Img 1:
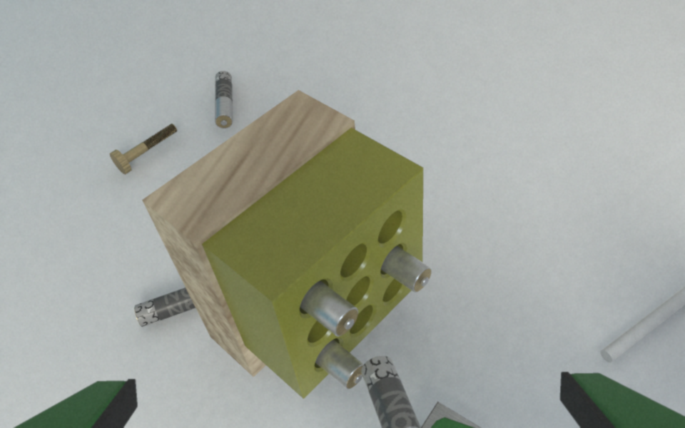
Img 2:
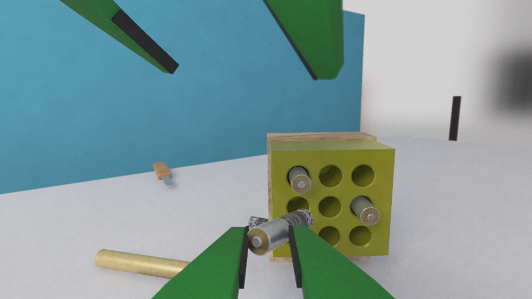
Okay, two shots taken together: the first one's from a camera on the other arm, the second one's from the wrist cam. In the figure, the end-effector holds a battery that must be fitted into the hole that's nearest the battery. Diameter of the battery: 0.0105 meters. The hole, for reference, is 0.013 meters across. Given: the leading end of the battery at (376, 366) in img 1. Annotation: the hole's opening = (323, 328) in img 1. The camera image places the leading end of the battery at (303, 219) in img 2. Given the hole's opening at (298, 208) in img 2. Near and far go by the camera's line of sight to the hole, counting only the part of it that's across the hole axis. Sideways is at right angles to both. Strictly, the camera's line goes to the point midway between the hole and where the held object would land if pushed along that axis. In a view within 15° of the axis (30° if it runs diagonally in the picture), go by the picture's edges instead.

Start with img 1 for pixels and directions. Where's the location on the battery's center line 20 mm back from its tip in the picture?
(397, 419)

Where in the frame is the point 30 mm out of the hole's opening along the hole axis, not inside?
(390, 382)

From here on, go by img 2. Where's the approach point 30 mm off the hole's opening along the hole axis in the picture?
(305, 231)

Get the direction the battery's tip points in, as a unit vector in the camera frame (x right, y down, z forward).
[0.49, 0.02, 0.87]

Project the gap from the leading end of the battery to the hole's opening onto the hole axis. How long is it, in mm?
24.7 mm

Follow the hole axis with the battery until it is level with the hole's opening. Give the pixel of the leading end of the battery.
(298, 201)

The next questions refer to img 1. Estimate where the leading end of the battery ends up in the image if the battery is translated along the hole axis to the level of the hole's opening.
(321, 322)

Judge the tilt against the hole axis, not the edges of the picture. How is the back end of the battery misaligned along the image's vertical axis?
Tilted down

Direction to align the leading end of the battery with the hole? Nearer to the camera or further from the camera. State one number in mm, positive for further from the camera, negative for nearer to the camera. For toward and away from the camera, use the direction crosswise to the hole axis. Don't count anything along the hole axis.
+3.9

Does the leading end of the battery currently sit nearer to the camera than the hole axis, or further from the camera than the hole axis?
nearer

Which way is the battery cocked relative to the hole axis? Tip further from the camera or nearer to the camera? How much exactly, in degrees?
further, 22°
